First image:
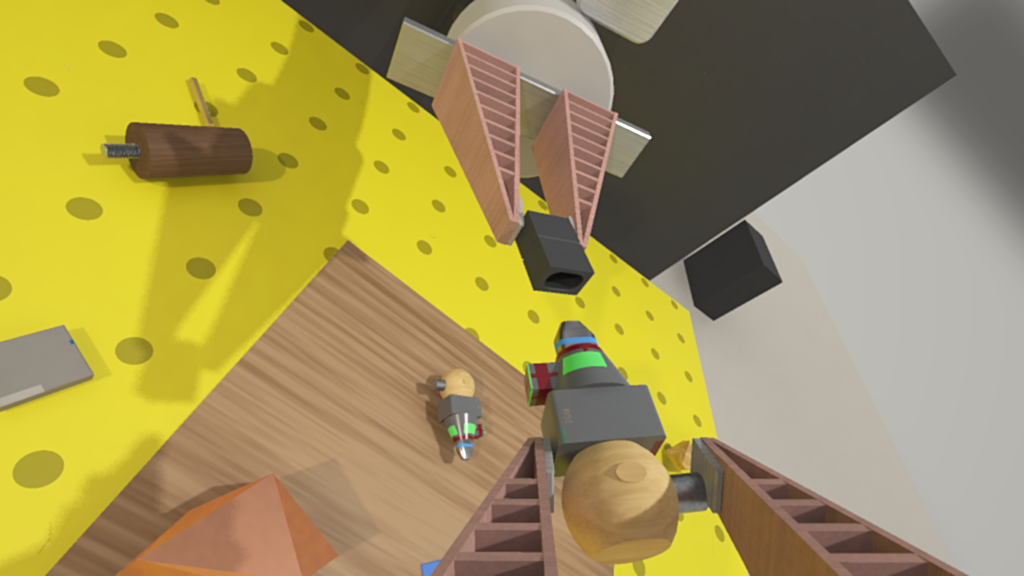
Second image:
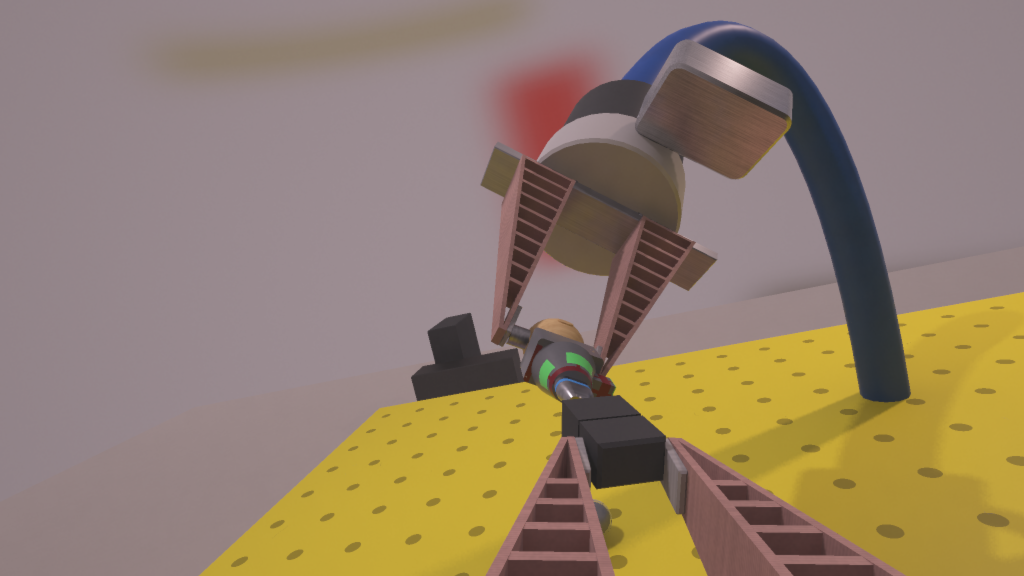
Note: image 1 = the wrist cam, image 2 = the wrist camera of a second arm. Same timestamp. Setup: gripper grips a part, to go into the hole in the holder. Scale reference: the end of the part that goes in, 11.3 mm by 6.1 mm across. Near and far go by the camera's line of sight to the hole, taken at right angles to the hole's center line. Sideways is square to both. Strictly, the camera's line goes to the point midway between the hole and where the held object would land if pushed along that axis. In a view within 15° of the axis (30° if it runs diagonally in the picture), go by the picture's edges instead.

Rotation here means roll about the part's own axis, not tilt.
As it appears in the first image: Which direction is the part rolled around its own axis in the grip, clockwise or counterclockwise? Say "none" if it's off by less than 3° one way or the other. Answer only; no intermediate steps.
Clockwise

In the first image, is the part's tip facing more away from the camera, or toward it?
Away

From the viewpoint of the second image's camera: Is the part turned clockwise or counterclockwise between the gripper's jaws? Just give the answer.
Counterclockwise

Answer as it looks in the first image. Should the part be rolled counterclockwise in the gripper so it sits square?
Yes

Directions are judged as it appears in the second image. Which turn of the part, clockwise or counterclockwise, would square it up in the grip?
Clockwise
